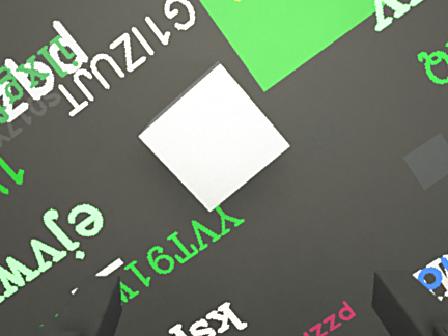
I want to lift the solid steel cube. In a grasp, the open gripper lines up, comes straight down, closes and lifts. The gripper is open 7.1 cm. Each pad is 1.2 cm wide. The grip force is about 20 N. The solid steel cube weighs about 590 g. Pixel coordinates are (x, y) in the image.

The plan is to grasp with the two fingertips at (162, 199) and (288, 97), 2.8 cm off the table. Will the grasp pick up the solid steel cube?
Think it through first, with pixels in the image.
Way in: clear.
The fingers overlap it by 1.4 cm from their tips.
Width at the pads: 4.1 cm
Once gripped, the pads press on it head-on.
Weight: about 590 g
Center of mass: (214, 129), 0.8 cm horizontally from the middle of where it's gripped
The pads can hold that.
Answer: Yes.
